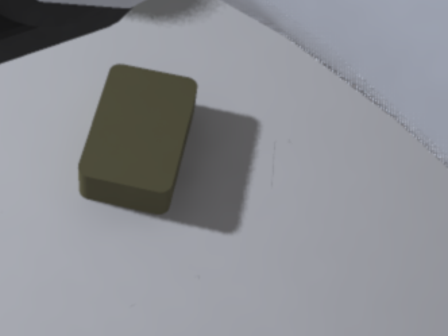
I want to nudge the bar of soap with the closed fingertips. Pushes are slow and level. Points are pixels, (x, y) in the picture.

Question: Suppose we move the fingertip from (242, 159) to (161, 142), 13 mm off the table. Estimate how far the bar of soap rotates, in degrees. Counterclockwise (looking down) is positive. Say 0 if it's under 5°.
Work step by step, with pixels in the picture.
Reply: In the picture, it goes mostly left.
The center of mass is at (138, 137).
The push's line passes through the center of mass.
Pushing left, through the center of mass, slides it with almost no turn.
Answer: 0
